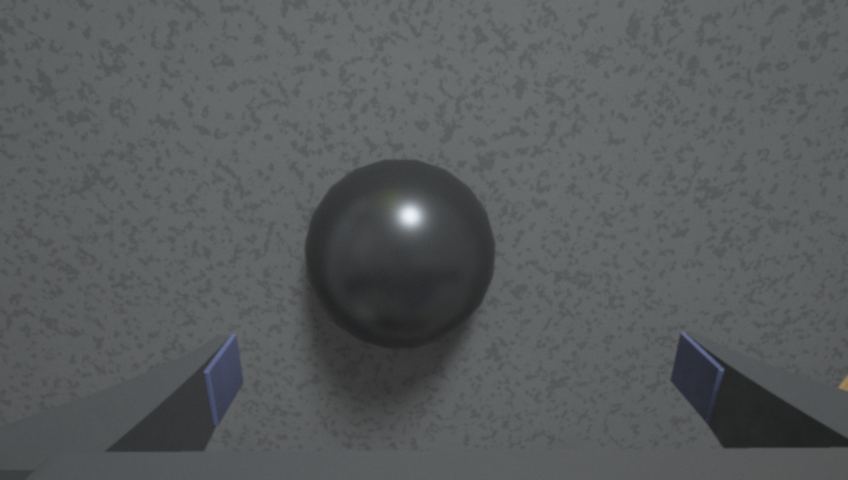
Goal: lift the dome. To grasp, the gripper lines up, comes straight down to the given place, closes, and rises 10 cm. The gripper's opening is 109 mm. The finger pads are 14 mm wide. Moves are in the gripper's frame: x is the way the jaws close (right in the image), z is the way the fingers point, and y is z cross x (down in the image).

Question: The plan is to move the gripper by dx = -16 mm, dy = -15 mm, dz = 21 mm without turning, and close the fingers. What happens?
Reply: It slips out of the fingers as they lift.

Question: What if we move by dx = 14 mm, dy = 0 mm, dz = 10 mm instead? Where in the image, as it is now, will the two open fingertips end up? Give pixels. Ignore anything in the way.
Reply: (304, 337) and (704, 335)
